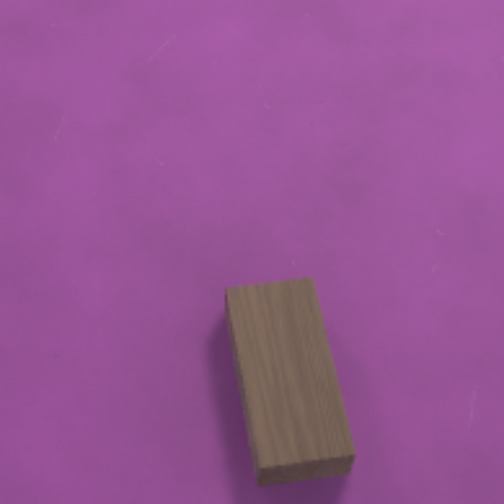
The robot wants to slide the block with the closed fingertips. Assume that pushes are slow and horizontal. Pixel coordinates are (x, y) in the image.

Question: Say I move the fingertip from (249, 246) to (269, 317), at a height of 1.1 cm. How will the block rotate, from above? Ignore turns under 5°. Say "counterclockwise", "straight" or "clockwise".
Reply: straight
